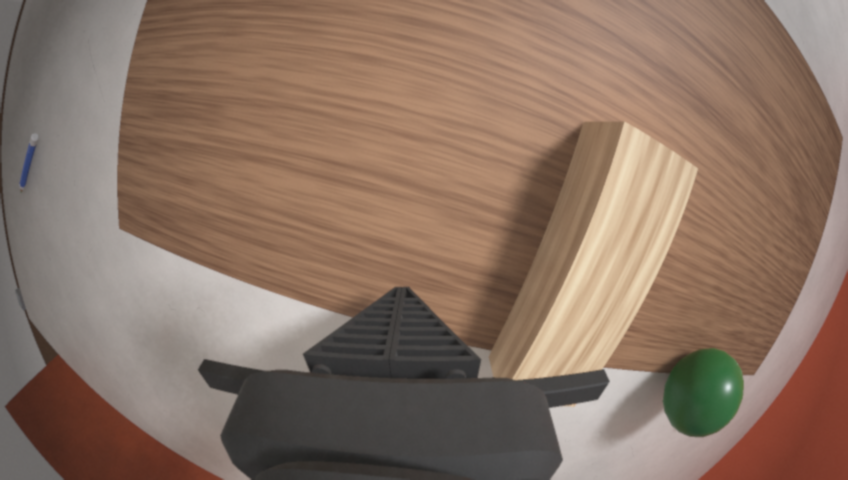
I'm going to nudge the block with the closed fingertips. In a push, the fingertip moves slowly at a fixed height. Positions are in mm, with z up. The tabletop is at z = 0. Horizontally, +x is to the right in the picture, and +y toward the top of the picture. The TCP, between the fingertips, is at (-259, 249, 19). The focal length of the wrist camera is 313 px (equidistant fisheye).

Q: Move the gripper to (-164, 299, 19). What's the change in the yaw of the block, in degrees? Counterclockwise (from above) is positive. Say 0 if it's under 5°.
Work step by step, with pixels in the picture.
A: The push goes from (402, 296) to (636, 180).
In the picture, it goes mostly right.
The center of mass is at (589, 278). Projected to the push's height, it's at (592, 281).
The push's line passes above the center of mass.
Pushing right, above the center of mass, turns it clockwise.
Answer: -26

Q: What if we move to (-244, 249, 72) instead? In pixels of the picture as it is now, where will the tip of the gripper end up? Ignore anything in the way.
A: (444, 397)

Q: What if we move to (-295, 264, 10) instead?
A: (318, 252)
